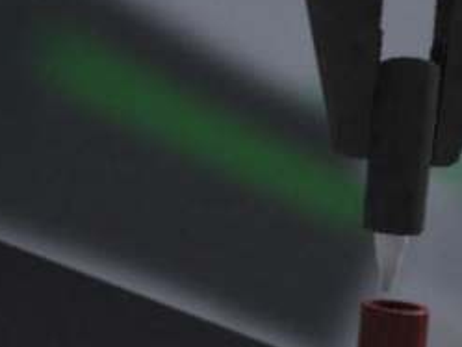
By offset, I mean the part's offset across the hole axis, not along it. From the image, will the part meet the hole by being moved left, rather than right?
No
